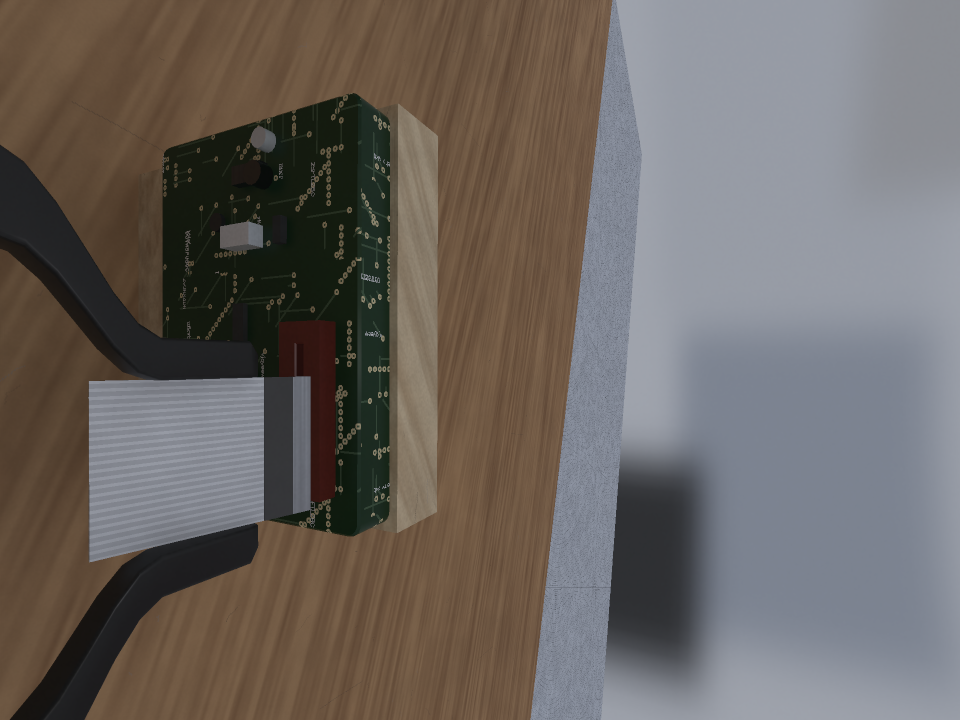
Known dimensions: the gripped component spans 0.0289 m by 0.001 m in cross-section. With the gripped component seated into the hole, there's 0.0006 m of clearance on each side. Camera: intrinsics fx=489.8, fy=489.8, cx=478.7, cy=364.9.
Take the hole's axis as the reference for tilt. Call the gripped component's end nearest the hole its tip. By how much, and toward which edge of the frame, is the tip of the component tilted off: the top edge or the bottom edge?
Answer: 3° toward the bottom edge
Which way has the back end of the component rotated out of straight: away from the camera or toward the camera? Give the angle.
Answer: Away from the camera, 16°
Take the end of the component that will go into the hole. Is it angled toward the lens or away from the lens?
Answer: Toward the lens
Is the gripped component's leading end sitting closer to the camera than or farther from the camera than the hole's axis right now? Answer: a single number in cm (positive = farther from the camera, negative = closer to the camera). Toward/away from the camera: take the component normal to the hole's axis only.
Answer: -0.46
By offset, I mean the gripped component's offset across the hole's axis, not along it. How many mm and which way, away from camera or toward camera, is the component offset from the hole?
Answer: 4.6 mm toward the camera.
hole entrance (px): (298, 410)
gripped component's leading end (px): (309, 442)
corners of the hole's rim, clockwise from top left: (295, 343), (302, 343), (302, 476), (295, 475)
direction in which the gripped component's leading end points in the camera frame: [0.67, 0.00, 0.74]
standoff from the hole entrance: 0.25 cm
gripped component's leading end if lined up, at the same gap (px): (289, 411)
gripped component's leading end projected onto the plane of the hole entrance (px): (318, 441)
